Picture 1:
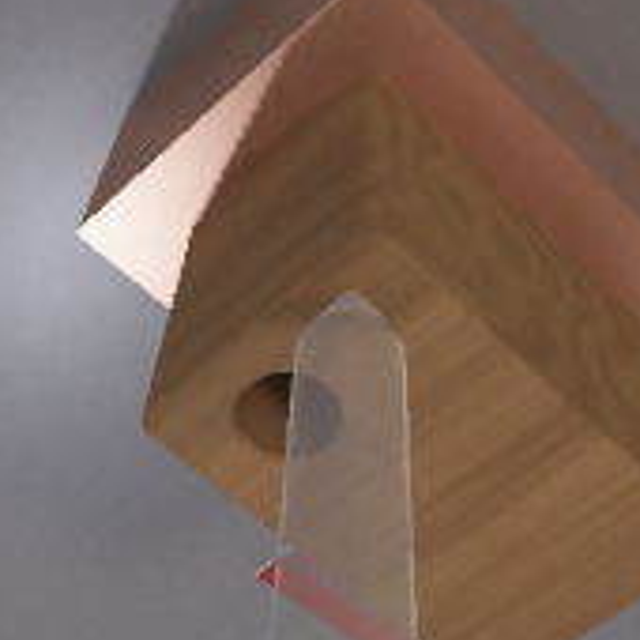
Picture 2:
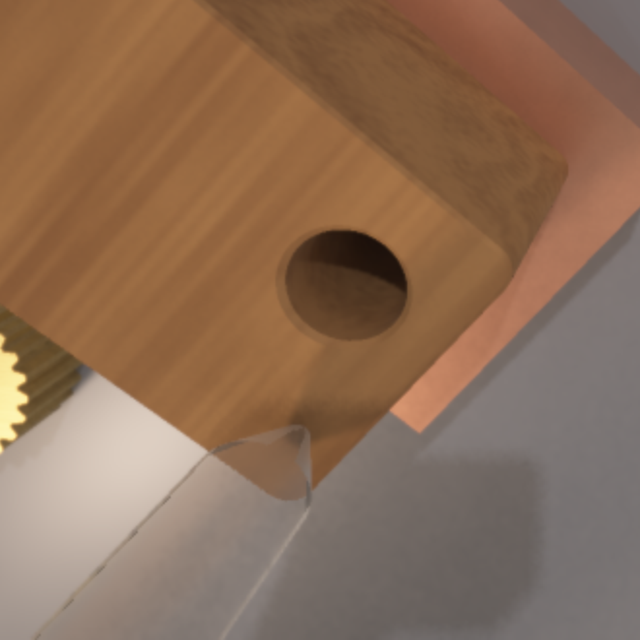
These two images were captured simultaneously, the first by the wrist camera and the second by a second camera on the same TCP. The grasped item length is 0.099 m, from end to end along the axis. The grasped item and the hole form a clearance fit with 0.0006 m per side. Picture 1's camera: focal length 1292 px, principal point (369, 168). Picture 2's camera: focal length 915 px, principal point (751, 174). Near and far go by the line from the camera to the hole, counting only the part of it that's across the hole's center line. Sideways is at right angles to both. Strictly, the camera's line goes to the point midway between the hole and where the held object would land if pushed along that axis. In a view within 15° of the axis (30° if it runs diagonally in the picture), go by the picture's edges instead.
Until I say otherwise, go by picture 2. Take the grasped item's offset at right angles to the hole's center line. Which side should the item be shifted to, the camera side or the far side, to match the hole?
The camera side, 19.6 mm.

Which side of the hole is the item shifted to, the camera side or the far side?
The far side, 19.6 mm.

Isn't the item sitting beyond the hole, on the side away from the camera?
Yes
